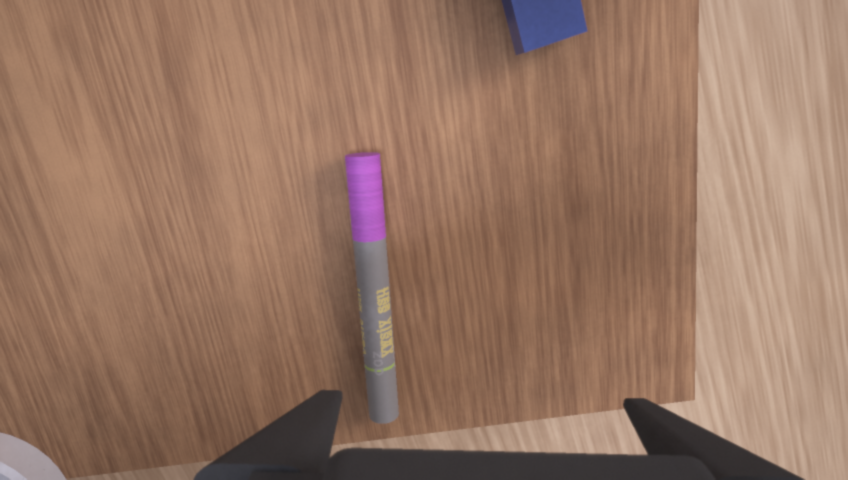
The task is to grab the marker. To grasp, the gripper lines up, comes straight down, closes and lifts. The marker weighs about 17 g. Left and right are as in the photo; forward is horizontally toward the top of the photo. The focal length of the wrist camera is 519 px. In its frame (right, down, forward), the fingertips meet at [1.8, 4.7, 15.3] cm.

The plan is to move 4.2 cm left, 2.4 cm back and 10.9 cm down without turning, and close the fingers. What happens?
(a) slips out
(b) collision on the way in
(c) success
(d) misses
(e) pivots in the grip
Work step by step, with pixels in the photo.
Open fingertips: [292, 313] and [455, 318]
Their height above the table: 0.8 cm
Way in: clear.
The fingers overlap it by 0.8 cm from their tips.
Width at the pads: 1.5 cm
Once gripped, the pads press on it about 5° from head-on.
Weight: about 17 g
Center of mass: [374, 293], 1.2 cm horizontally from the middle of where it's gripped
The pads can hold that.
Answer: c
